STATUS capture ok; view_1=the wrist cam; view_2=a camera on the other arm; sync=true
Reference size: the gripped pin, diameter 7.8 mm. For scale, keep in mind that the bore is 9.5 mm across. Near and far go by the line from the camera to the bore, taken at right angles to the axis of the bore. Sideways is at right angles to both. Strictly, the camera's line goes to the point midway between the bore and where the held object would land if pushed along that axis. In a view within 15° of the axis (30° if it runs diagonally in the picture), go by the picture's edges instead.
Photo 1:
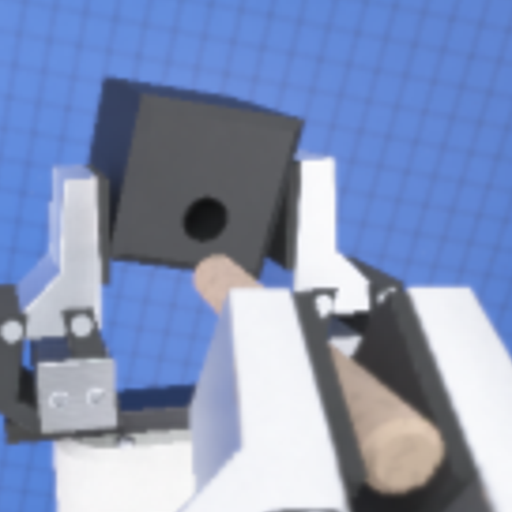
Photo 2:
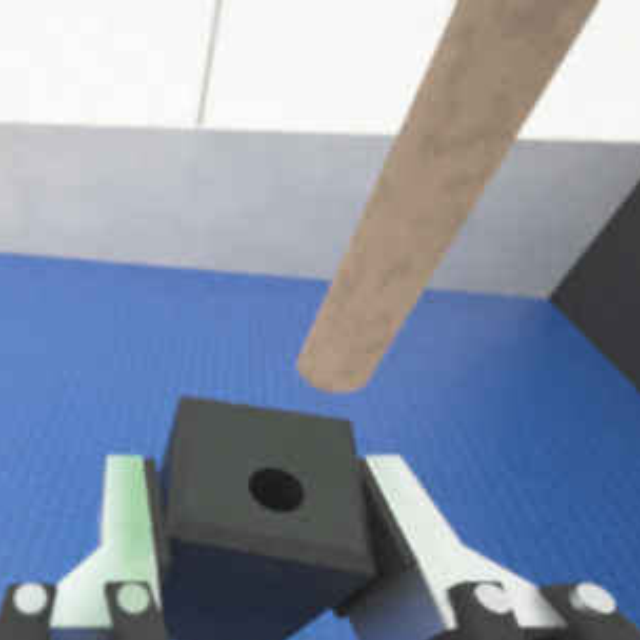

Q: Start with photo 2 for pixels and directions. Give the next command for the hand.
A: Swing the gripped pin's tail end 4° to the right, pivoting on its tip. Shift the gripped pin 0.002 m to the right and 0.006 m further from the camera. Then guide it straight in.
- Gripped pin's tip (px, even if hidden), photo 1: (214, 276)
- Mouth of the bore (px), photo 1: (205, 219)
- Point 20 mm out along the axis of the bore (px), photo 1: (232, 244)
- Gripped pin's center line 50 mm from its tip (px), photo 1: (313, 371)
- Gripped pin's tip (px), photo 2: (328, 377)
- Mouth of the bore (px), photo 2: (276, 489)
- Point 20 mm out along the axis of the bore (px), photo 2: (332, 406)
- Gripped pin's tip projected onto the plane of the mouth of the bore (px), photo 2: (249, 505)
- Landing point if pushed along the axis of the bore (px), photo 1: (179, 237)

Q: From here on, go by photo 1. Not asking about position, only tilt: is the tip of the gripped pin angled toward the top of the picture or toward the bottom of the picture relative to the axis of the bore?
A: Down

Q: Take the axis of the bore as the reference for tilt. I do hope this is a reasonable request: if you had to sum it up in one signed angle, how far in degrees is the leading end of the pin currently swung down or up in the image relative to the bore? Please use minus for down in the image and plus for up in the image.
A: -4°
